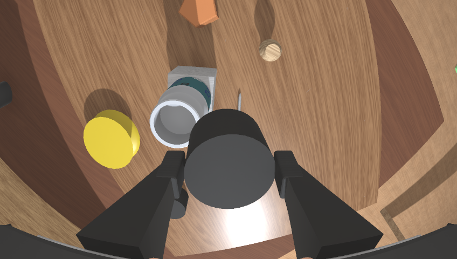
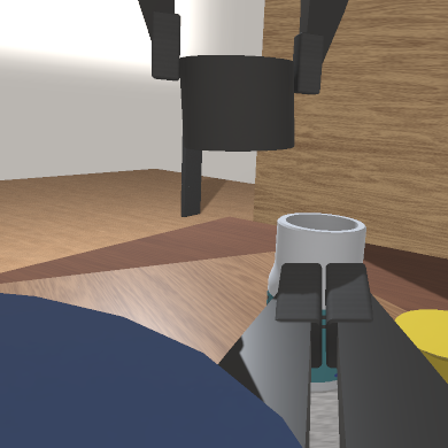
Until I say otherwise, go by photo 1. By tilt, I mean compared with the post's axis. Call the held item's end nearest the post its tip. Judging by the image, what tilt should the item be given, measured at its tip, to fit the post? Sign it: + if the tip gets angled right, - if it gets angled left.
4°

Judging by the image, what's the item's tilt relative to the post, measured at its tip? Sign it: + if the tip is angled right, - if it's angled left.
-4°

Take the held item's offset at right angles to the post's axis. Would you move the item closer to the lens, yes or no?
No

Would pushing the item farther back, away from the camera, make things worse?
No

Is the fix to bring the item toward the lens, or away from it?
Away from the lens, 13.1 mm.

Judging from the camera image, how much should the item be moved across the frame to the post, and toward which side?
34.6 mm toward the left

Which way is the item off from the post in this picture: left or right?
right

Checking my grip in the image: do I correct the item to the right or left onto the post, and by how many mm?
Left, 34.6 mm
